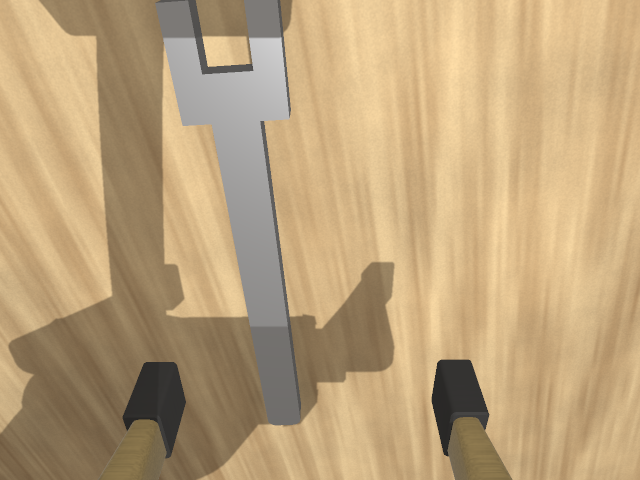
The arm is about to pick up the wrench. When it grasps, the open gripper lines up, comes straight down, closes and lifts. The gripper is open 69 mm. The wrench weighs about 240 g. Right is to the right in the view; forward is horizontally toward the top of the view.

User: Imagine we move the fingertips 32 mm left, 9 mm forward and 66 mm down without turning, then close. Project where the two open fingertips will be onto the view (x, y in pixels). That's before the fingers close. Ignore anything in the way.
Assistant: (133, 227) and (316, 225)

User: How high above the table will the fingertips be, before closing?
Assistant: 2 mm

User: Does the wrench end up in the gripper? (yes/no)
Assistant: yes

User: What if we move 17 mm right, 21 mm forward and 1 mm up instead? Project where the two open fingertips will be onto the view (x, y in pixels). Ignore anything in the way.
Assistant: (237, 327) and (514, 325)

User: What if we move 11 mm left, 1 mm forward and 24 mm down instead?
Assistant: (163, 320) and (382, 318)

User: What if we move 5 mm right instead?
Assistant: (200, 382) and (452, 380)

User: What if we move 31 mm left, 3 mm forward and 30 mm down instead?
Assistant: (106, 302) and (320, 300)
